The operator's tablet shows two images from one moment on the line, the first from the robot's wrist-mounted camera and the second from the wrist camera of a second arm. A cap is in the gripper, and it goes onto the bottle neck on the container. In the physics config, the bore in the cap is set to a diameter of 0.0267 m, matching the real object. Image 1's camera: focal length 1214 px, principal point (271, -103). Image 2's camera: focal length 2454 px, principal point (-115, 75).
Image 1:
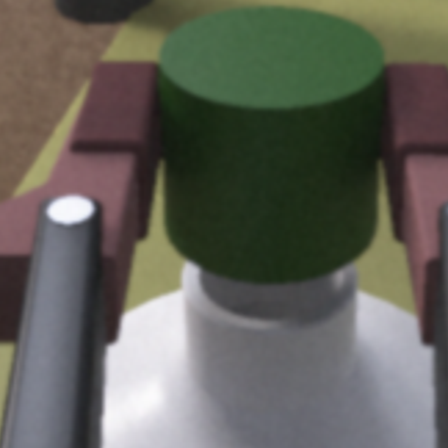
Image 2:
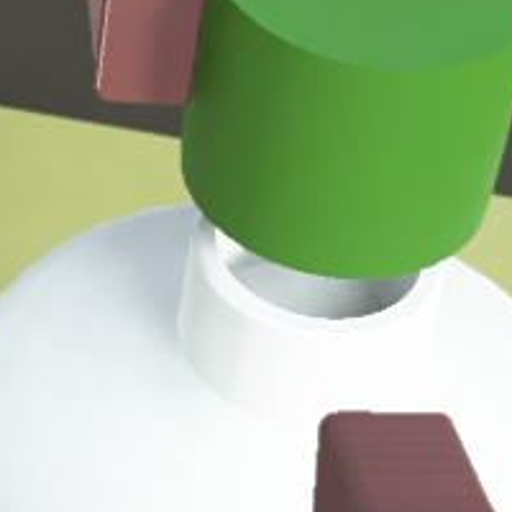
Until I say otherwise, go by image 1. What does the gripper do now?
It's lined up and straight, so slide it straight on.
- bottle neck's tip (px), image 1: (270, 273)
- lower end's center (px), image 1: (270, 218)
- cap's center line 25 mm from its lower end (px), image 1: (271, 58)
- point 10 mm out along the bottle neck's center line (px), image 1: (270, 213)
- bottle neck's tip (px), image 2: (318, 244)
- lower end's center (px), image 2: (333, 172)
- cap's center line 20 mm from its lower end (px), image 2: (366, 13)
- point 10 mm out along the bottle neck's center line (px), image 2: (334, 171)
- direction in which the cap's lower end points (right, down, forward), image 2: [-0.03, 0.76, 0.65]
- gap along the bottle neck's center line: 9.4 mm
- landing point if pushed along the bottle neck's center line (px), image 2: (318, 241)
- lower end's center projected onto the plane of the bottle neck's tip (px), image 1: (270, 275)
